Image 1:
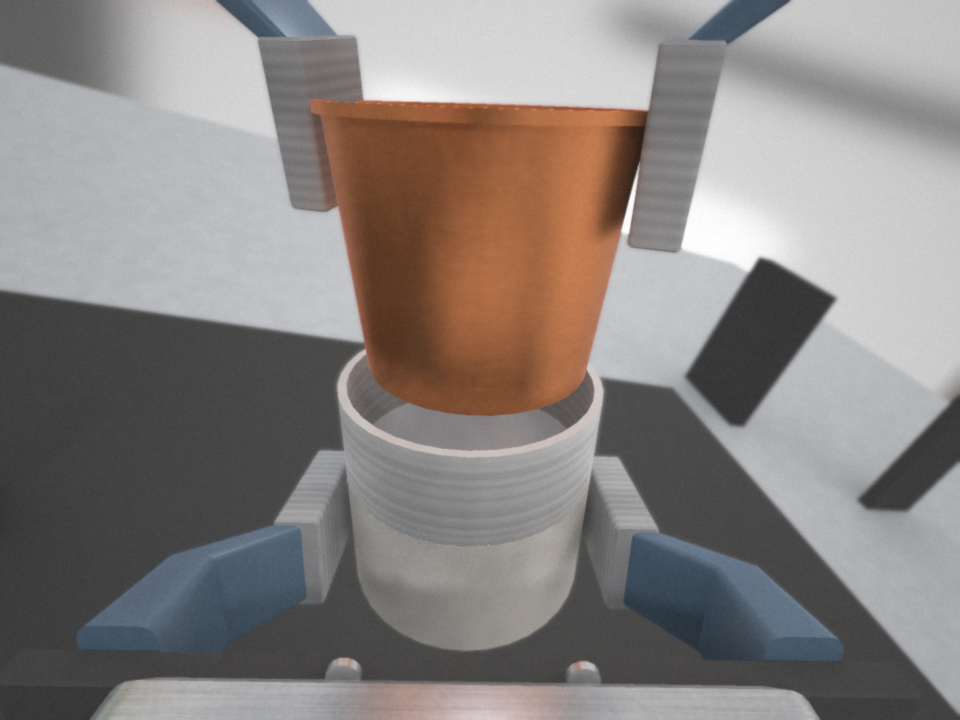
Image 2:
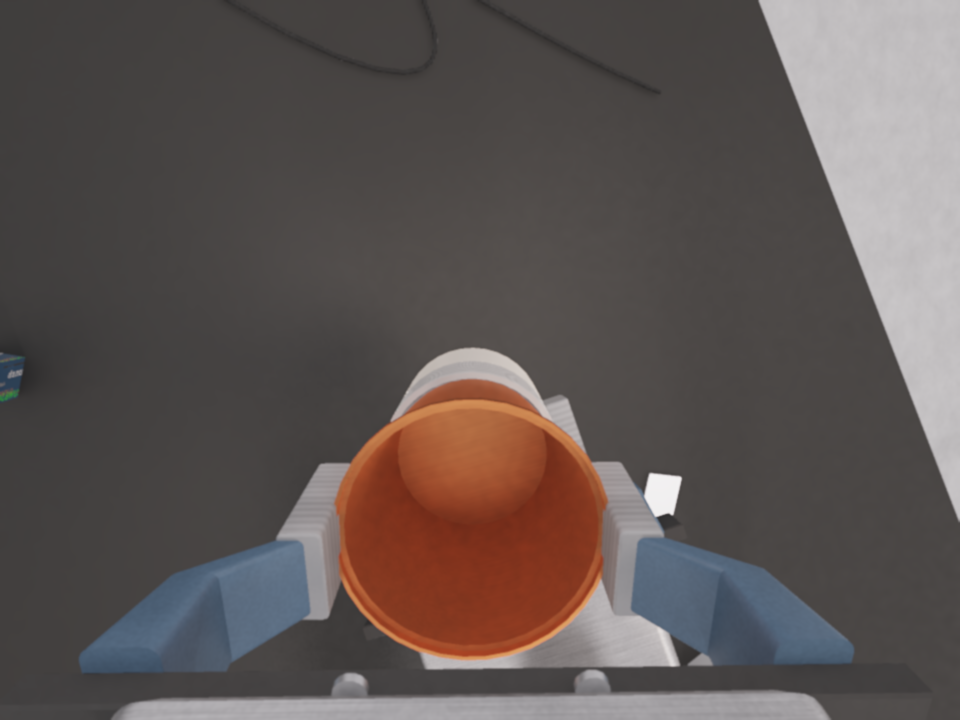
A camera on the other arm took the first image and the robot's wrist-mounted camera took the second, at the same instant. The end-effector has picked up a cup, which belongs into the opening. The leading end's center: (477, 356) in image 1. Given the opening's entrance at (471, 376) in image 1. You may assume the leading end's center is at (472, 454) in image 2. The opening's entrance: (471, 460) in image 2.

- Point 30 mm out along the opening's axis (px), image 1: (474, 251)
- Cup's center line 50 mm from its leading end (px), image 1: (484, 128)
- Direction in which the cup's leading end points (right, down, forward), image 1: [-0.03, 0.89, 0.46]
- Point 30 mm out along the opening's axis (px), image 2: (471, 498)
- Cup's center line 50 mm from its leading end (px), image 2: (471, 527)
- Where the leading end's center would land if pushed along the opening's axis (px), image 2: (472, 450)
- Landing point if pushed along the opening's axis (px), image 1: (477, 369)
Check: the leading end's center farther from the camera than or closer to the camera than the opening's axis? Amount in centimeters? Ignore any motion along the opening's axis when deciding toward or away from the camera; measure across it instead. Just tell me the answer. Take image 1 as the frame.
Farther, 0.3 cm
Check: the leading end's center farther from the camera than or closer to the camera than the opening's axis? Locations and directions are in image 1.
Farther
